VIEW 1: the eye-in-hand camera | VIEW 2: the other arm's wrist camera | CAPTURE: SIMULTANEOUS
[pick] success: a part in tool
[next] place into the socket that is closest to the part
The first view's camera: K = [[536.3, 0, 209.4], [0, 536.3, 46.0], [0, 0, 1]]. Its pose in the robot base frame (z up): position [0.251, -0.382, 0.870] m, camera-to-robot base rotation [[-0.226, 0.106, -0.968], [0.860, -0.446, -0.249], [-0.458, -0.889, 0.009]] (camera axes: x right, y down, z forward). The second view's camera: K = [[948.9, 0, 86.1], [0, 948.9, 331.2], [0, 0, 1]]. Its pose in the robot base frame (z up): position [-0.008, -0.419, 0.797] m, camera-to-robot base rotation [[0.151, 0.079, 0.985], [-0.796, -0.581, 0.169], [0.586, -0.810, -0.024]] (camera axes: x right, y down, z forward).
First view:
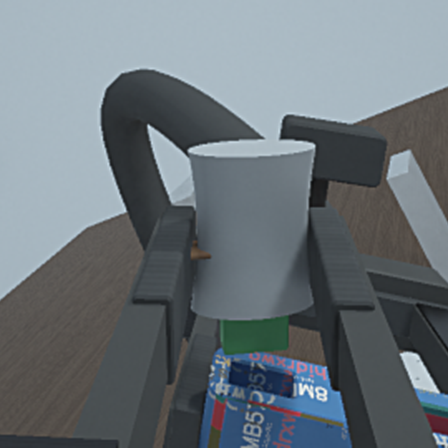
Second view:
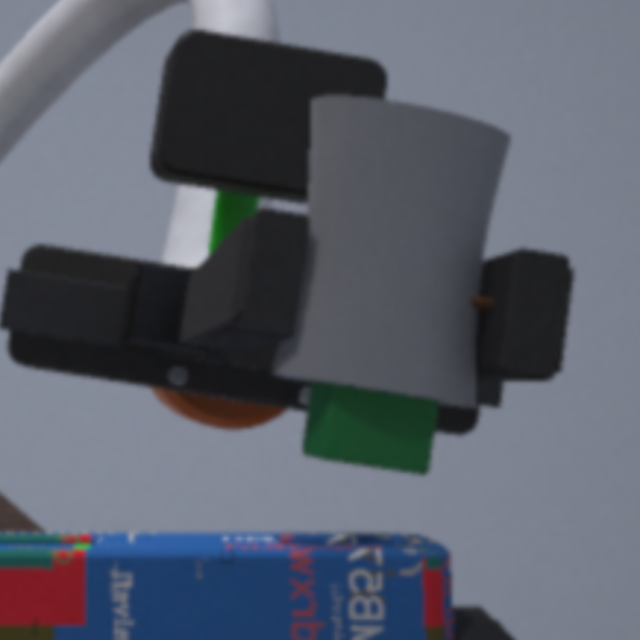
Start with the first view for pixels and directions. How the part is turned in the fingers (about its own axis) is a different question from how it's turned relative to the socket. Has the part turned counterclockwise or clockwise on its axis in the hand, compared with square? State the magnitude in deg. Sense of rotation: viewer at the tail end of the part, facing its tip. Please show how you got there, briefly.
Across its tip, its midline runs from (223, 345) to (283, 340)
Square in the fingers, that would run from (222, 342) to (284, 344)
So it's rolled about 10° counterclockwise
So: counterclockwise, 10 deg
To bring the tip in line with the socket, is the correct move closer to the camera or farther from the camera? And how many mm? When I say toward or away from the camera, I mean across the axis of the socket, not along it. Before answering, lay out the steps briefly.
The first view: tip at (253, 343), socket at (262, 377)
The second view: tip at (363, 465), socket at (341, 539)
Let g be the gap along the axis, d the offset away from the first view's camera, and s the offset to the right in the first view
s ≈ -3.5 mm
In the first view it looks 6.5 mm out along the axis: 0.78 g + 0.62 d + 0.01 s = 6.5
In the second view it looks 10.2 mm out along the axis: 0.99 g - 0.13 d - 0.02 s = 10.2
Solving: g = 10.0 mm, d = -2.0 mm
So: farther, 2.0 mm
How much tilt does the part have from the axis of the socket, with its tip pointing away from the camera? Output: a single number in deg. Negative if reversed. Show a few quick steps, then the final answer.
Tip at (253, 343)
30 mm back along its center line: (252, 225)
If it were straight, that would be at (273, 229)
The difference has a component of 0.1 px farther from the camera
At about 1.9 px/mm, that's 0.1 / 1.9 = 0.1 mm
Its tail end leans asin(0.1 / 30) = 0° that way
So: 0
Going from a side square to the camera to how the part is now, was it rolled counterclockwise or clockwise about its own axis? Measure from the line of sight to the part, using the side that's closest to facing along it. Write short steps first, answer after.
Across its tip, its midline runs from (223, 345) to (283, 340)
Square to the camera, that would run from (222, 342) to (284, 344)
So it's rolled about 11° counterclockwise
So: counterclockwise
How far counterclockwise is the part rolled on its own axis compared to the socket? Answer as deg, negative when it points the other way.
14
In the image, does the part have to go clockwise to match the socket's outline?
Yes.
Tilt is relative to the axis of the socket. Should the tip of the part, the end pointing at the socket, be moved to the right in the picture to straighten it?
No
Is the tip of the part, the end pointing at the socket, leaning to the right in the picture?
Yes
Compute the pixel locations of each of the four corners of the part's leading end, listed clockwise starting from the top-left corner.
(221, 336), (280, 331), (287, 350), (224, 355)
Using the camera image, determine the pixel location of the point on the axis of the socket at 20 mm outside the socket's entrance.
(275, 304)
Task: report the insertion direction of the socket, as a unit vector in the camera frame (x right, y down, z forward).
[-0.15, 0.98, 0.14]
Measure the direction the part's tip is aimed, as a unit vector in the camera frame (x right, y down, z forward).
[0.01, 0.99, 0.11]
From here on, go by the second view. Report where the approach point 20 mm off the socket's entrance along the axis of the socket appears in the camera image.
(337, 392)
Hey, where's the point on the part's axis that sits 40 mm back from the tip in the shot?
(403, 184)
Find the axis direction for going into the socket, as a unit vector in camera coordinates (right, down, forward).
[0.01, 1.00, -0.08]
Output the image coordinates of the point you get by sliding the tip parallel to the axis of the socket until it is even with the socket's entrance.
(365, 537)
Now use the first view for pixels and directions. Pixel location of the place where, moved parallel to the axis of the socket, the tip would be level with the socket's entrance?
(247, 379)
